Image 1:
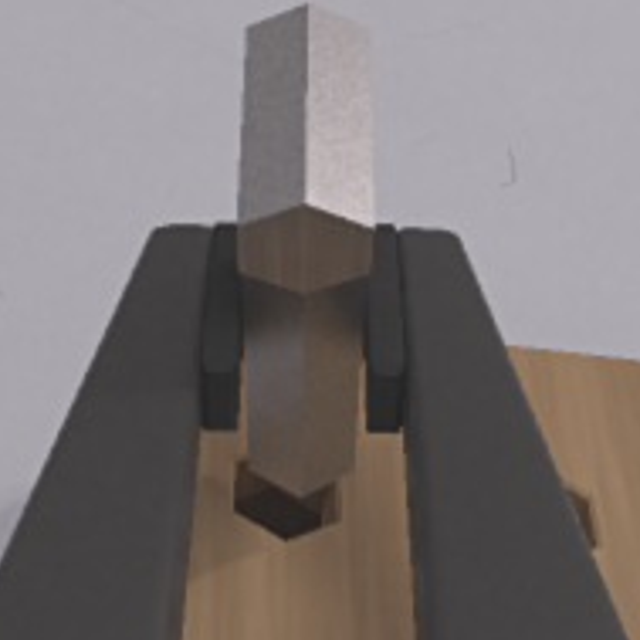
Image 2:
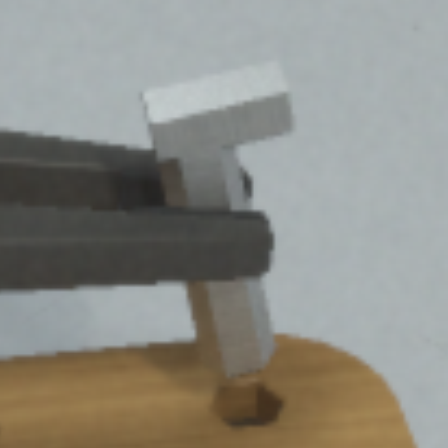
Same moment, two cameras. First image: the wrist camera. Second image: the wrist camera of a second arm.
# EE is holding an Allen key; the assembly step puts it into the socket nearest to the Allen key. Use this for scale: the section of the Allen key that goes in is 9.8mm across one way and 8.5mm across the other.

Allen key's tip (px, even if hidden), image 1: [301, 446]
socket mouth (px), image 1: [286, 489]
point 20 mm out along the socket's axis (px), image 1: [331, 329]
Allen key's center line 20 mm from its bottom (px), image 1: [303, 311]
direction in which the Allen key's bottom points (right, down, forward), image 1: [-0.01, 0.63, 0.78]
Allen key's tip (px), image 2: [240, 360]
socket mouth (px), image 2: [246, 402]
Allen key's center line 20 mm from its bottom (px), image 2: [211, 223]
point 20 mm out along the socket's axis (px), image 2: [252, 278]
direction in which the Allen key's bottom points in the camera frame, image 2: [0.17, 0.86, 0.48]
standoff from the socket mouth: 7.1 mm
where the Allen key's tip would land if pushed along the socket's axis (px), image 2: [238, 403]
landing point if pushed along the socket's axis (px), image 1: [286, 499]
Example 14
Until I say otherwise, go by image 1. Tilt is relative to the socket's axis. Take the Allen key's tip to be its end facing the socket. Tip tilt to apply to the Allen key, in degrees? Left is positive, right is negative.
+7°
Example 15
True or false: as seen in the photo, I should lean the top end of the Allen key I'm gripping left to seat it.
False
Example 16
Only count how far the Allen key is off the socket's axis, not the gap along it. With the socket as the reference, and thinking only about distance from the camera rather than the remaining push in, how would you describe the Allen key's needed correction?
Further from the camera
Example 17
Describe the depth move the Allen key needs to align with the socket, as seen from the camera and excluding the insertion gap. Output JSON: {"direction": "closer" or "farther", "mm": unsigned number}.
{"direction": "farther", "mm": 1.0}
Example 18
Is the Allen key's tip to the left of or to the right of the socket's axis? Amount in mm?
0.3 mm right
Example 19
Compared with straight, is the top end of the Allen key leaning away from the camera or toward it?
Toward
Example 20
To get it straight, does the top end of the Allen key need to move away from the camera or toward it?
Away
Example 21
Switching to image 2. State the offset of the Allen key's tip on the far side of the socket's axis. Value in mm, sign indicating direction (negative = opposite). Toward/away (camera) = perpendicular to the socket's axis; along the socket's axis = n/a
-0.3
